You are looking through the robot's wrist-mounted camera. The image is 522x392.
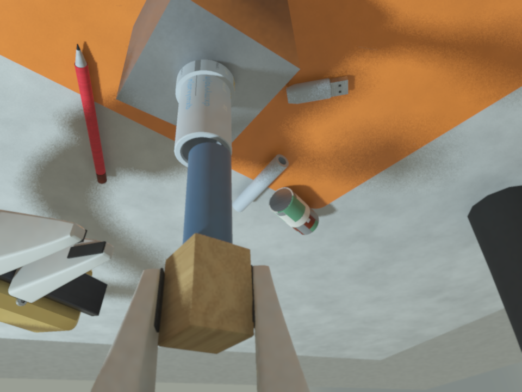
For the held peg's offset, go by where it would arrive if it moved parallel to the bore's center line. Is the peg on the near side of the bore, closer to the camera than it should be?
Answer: Yes
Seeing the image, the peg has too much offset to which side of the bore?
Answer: The right
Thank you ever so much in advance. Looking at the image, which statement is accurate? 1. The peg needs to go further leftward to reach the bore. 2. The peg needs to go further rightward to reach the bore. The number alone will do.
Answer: 1
